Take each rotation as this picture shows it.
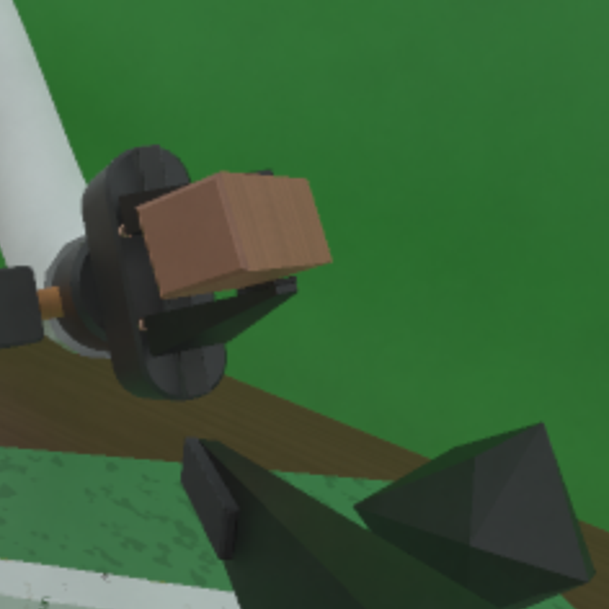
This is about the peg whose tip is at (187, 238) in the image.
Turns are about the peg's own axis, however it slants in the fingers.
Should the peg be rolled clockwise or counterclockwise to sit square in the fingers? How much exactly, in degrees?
5° clockwise
